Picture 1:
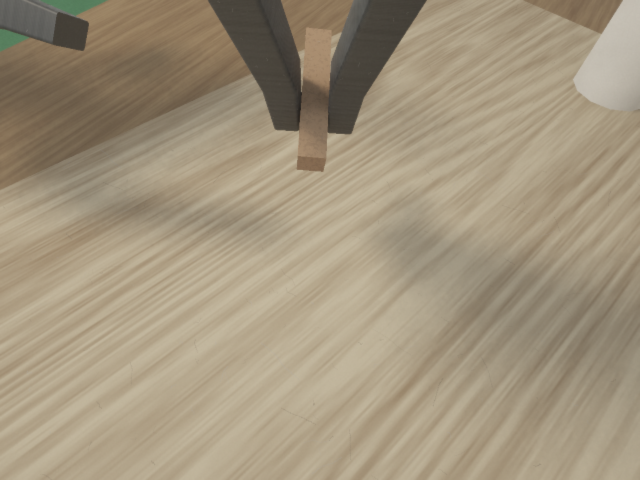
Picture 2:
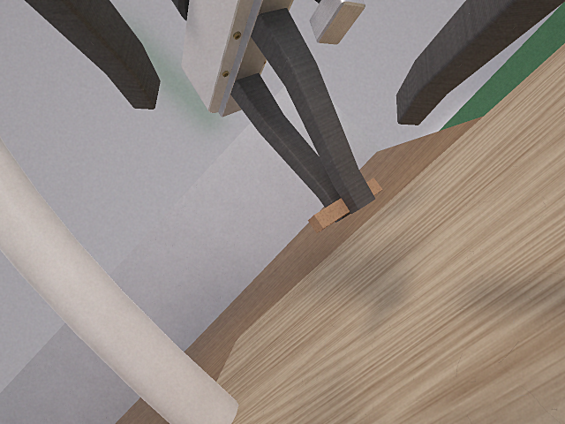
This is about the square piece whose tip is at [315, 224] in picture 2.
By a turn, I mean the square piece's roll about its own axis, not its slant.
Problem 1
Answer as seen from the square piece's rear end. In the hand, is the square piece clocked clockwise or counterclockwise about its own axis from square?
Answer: clockwise
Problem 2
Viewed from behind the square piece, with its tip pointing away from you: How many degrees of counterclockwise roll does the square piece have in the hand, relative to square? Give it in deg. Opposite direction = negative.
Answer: -4
